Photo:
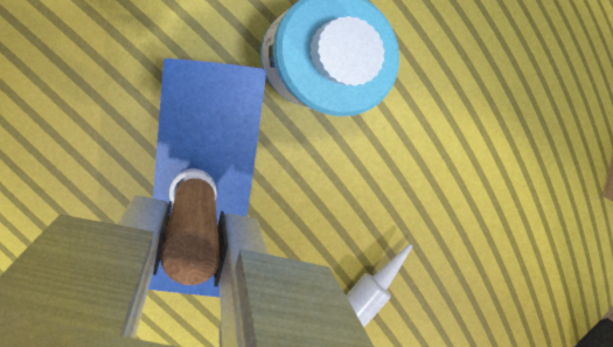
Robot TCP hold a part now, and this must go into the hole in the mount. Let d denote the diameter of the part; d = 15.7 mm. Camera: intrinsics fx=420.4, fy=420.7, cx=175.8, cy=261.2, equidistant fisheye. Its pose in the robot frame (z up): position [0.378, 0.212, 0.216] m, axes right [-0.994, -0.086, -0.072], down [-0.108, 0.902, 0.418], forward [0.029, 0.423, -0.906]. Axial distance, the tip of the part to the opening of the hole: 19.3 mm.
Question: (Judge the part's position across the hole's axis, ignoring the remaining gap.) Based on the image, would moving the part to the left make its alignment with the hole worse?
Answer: No
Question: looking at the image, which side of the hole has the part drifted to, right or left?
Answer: right
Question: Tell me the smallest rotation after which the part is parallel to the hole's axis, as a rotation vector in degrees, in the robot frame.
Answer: [0, 0, 0]
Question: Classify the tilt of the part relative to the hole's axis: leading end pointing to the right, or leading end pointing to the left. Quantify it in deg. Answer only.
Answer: 0°
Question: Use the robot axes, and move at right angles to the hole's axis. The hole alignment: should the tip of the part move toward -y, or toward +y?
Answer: +y
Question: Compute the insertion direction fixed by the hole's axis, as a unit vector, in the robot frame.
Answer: [0.00, 0.00, -1.00]
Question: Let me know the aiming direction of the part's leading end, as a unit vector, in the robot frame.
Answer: [0.00, 0.00, -1.00]
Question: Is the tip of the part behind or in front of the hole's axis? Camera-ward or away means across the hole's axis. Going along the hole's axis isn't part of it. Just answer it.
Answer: In front
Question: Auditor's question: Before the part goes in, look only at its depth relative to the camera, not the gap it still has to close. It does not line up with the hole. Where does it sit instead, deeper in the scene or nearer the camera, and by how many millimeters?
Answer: Nearer the camera, 4.6 mm
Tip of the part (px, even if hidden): [195, 196]
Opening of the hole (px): [192, 194]
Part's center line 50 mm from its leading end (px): [191, 244]
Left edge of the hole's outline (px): [173, 192]
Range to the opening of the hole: 18.6 cm
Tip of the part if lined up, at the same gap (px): [191, 207]
